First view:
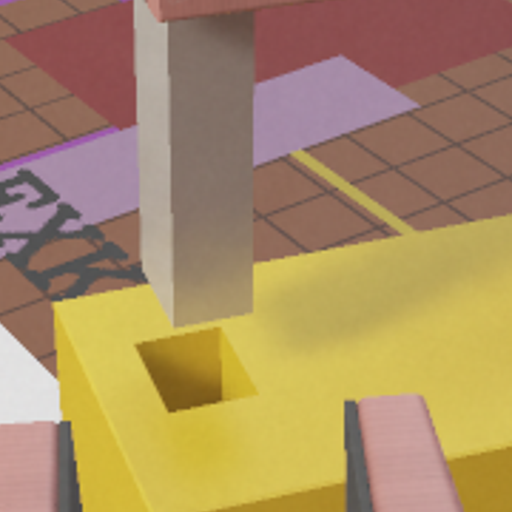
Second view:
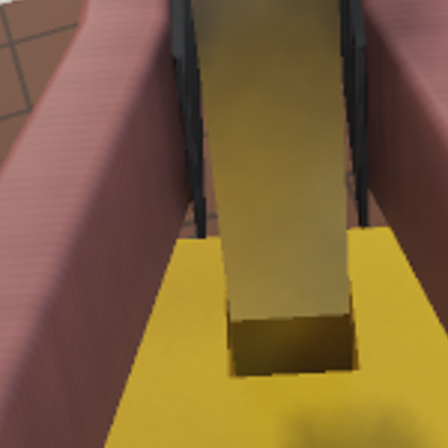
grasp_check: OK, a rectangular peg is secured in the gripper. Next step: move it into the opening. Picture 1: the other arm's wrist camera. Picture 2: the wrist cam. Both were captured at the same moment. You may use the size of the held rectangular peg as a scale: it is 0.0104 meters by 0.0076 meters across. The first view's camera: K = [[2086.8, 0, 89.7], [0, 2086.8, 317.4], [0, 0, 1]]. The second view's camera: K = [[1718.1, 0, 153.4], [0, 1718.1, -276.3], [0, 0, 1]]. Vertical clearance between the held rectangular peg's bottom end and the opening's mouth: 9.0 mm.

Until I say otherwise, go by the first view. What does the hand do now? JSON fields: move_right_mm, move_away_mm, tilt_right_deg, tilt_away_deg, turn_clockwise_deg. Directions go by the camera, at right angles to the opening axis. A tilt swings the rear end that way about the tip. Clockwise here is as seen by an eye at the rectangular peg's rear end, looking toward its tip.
{"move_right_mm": -0.3, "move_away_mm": -0.1, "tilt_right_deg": 0, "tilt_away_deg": 0, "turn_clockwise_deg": 0}

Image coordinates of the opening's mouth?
(195, 368)

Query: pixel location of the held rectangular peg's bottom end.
(196, 290)

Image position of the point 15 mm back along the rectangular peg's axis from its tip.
(194, 152)

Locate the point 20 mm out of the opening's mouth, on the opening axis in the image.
(191, 190)

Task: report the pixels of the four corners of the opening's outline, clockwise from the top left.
(133, 343), (220, 326), (259, 394), (168, 413)

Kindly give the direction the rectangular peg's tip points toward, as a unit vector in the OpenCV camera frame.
[0.04, 0.82, 0.57]

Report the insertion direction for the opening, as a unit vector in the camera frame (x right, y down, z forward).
[0.05, 0.82, 0.57]

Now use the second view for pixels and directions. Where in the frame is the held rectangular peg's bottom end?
(287, 277)

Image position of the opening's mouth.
(290, 328)

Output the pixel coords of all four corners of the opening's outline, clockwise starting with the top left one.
(224, 287), (350, 280), (359, 370), (229, 378)

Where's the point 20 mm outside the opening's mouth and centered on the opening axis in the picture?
(281, 204)

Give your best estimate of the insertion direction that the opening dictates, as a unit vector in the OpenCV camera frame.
[0.09, 0.75, 0.65]

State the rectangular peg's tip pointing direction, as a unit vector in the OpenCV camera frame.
[0.09, 0.75, 0.66]

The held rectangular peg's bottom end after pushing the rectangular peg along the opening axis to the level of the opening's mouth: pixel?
(291, 331)

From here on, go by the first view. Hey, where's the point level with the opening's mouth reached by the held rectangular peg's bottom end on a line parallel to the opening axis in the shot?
(197, 368)
